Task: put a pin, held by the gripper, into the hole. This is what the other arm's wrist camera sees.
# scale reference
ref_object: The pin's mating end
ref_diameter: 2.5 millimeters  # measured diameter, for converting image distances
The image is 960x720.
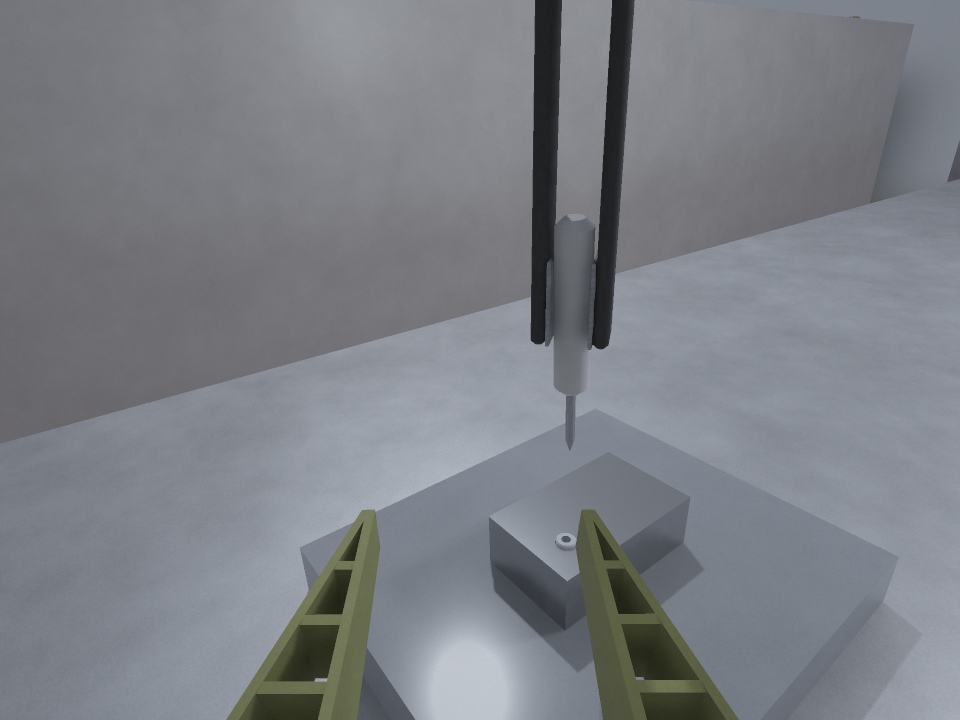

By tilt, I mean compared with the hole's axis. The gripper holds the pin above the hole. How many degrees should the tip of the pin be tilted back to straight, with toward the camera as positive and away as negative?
+7°
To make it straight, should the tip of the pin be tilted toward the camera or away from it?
The tip should be tilted 7° toward the camera.
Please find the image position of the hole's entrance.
(566, 539)
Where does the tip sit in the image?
(569, 450)
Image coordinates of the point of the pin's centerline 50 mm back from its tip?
(573, 279)
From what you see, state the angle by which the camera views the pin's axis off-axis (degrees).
49°
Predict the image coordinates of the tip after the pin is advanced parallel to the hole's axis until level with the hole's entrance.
(566, 540)
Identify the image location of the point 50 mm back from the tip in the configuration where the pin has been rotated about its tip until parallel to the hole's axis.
(577, 269)
